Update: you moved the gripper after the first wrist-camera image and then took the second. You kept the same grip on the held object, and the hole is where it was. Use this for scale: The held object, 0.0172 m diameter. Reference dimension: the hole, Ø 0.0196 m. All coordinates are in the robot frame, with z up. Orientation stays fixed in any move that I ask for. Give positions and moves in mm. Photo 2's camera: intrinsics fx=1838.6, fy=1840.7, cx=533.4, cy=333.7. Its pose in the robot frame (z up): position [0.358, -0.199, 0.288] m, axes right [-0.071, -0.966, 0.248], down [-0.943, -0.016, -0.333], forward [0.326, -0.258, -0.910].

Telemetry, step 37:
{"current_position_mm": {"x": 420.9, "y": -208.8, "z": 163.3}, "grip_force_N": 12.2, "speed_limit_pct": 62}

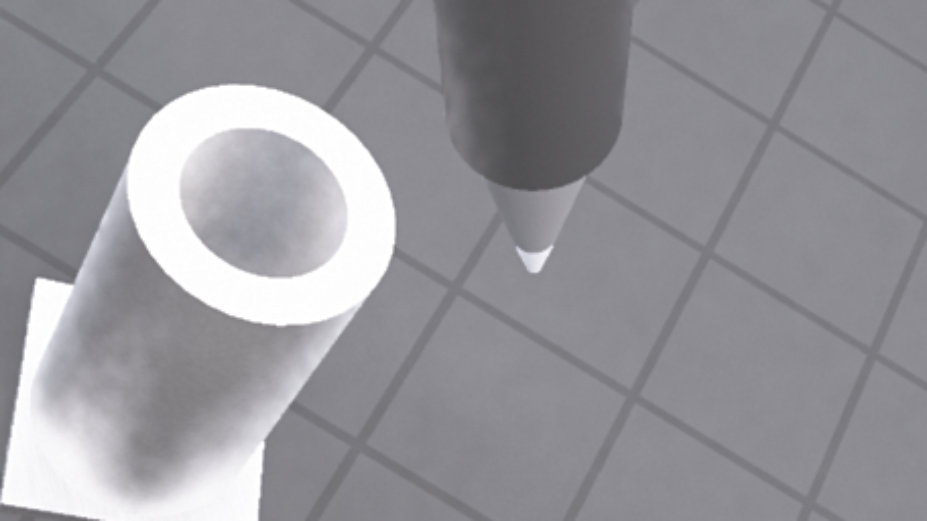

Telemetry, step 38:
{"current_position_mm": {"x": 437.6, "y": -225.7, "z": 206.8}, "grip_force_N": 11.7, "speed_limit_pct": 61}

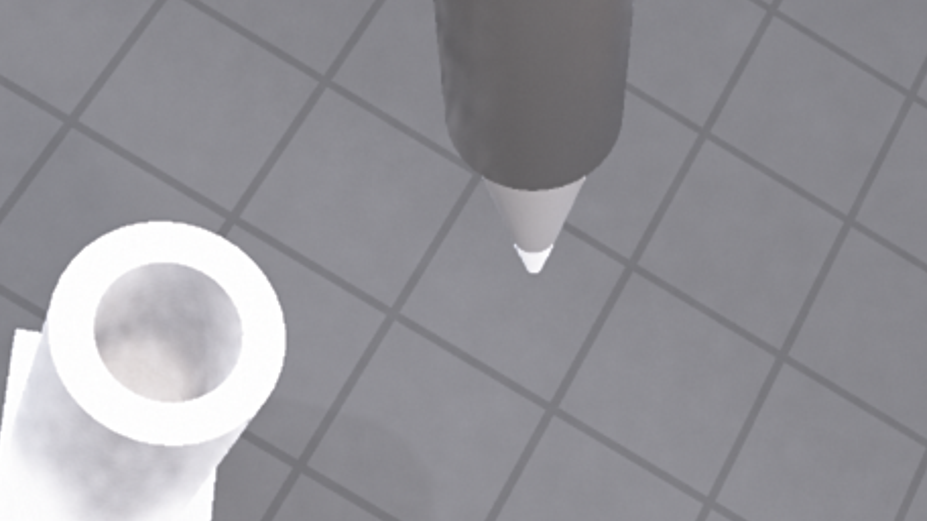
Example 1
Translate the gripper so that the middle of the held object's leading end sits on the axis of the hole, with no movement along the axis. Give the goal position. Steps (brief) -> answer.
Now at {"x": 437.6, "y": -225.7, "z": 206.8}
Move by {"x": 4.6, "y": 35.0, "z": 3.4}
x: 437.6 + 4.6 = 442.2
y: -225.7 + 35.0 = -190.7
z: 206.8 + 3.4 = 210.2
Answer: {"x": 442.2, "y": -190.7, "z": 210.2}
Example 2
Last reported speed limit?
61%
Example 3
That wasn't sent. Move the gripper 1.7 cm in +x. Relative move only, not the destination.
{"x": 17.0, "y": 0.0, "z": 0.0}
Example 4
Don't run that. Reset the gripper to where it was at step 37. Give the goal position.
{"x": 420.9, "y": -208.8, "z": 163.3}
